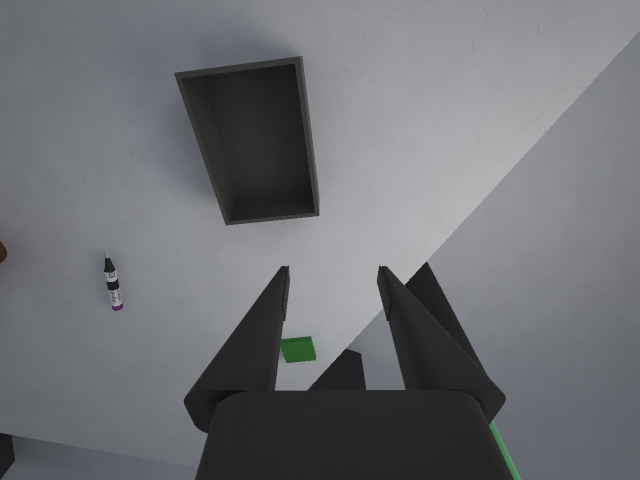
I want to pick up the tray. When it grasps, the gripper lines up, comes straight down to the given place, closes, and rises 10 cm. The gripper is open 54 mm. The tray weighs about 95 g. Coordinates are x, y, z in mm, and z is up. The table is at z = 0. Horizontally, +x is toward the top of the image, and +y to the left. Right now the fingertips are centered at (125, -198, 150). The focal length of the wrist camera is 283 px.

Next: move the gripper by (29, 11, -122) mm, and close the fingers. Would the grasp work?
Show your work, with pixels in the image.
Open fingertips: (286, 162) and (345, 163)
Their height above the table: 28 mm
Way in: clear.
The fingers overlap it by 16 mm from their tips.
Width at the pads: 4 mm
Once gripped, the pads press on it head-on.
Weight: about 95 g
Center of mass: (262, 145), 48 mm horizontally from the middle of where it's gripped
The pads can hold that.
Answer: Yes

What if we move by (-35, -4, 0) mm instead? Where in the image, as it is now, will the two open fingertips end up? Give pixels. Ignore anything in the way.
(298, 313) and (378, 313)

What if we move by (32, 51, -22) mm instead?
(205, 211) and (293, 211)

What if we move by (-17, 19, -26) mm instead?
(267, 268) and (342, 268)

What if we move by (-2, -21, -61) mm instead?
(322, 225) and (389, 225)

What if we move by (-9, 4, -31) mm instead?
(287, 255) and (362, 255)

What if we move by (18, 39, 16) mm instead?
(210, 266) and (313, 266)

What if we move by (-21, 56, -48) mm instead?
(225, 255) and (293, 255)

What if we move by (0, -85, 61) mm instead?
(474, 364) and (597, 363)
